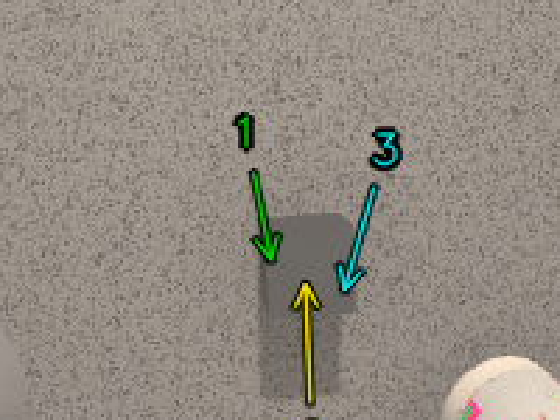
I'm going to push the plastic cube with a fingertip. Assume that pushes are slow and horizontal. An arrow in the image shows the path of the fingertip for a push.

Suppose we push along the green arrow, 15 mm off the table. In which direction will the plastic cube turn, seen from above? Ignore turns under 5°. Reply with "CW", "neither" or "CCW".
CCW
